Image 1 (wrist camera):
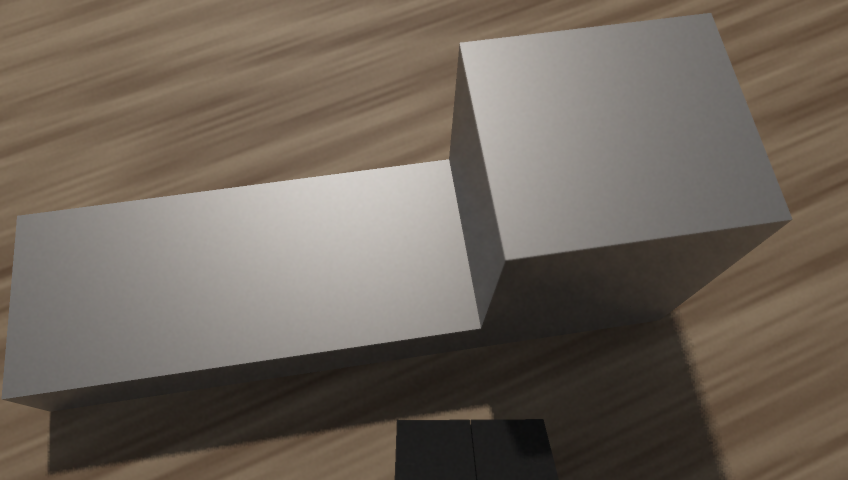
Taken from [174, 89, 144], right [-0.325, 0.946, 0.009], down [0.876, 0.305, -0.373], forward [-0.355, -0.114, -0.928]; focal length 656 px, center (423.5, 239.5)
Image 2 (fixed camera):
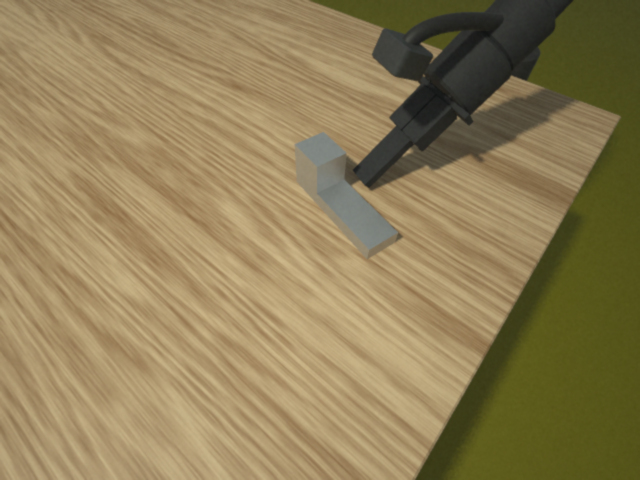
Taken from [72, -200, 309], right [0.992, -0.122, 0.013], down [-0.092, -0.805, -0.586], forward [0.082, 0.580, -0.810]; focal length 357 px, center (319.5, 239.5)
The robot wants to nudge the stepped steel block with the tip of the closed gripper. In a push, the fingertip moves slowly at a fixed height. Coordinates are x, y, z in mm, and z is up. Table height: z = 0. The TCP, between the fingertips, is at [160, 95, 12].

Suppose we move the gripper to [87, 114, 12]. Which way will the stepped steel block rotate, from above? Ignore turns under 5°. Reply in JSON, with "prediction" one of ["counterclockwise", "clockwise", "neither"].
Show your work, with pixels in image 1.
The push goes from [469, 440] to [642, 157].
In image 1, it goes mostly up.
The center of mass is at [437, 238]. Projected to the push's height, it's at [436, 253].
The push's line passes right of the center of mass.
Pushing up, right of the center of mass, turns it counterclockwise.
Answer: {"prediction": "counterclockwise"}

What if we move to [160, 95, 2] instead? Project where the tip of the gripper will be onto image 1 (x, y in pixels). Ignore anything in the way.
[465, 445]
